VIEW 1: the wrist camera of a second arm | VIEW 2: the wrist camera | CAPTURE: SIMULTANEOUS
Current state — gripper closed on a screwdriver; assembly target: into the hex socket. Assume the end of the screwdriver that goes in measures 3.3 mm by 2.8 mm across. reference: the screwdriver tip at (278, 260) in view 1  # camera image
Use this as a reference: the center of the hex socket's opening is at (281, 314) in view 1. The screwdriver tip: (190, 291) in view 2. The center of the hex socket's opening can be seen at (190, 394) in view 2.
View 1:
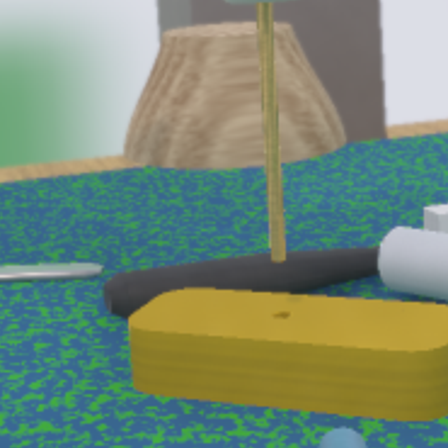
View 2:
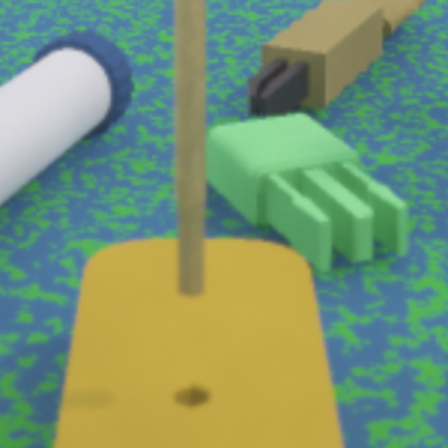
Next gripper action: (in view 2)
It's lined up and straight, so slide it straight in.
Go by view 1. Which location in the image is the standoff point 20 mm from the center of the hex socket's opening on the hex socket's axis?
(276, 219)
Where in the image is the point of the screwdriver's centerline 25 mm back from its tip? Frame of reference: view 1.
(271, 139)
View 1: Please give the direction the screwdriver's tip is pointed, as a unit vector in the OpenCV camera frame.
[0.07, 0.99, 0.13]
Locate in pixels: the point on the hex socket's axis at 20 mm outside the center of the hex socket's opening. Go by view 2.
(190, 213)
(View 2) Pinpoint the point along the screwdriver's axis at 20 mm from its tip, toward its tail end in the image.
(190, 106)
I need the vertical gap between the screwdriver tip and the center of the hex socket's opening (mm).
11.5
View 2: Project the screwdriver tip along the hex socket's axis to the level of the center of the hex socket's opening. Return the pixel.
(190, 394)
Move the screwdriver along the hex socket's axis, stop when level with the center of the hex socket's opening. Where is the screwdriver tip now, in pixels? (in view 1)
(281, 314)
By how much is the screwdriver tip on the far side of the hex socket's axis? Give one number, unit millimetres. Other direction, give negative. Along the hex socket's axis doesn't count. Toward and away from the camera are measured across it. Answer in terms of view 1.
0.0
